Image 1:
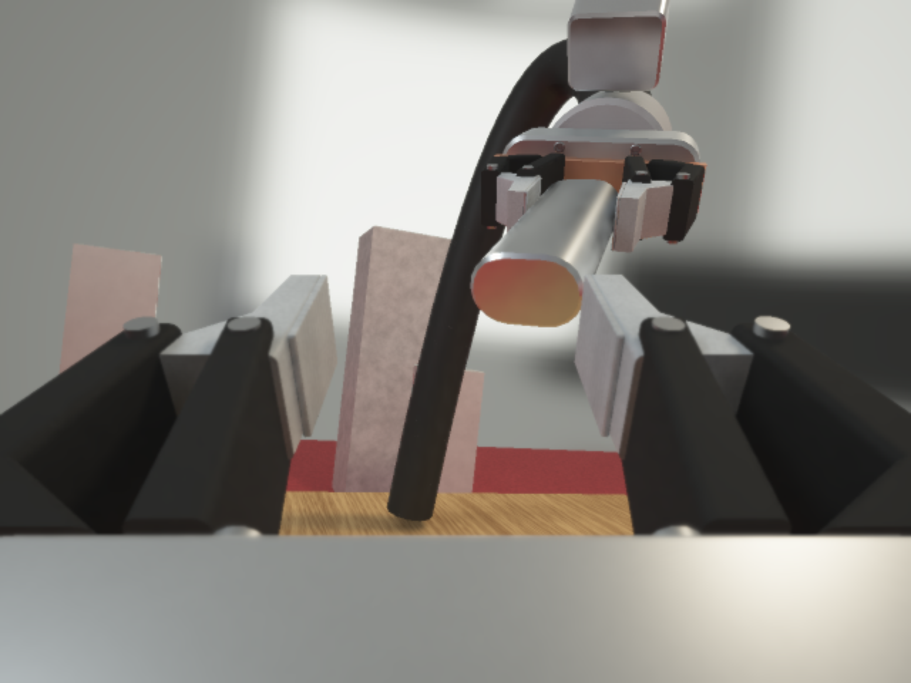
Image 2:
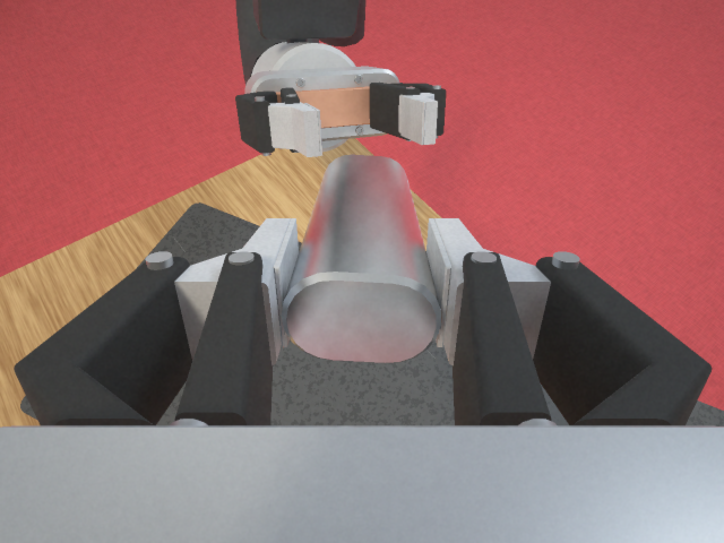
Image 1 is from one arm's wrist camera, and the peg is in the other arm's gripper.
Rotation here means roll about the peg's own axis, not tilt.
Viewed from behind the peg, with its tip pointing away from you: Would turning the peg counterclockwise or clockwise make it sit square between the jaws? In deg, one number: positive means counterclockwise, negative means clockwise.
3

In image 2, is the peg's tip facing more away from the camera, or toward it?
Away

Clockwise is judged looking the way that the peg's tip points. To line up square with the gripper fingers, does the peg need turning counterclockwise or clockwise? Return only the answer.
Counterclockwise

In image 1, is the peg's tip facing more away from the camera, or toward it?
Toward

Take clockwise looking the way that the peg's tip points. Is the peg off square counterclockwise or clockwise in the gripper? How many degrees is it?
Clockwise, 3°

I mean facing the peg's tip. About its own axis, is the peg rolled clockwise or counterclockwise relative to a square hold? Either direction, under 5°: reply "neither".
neither
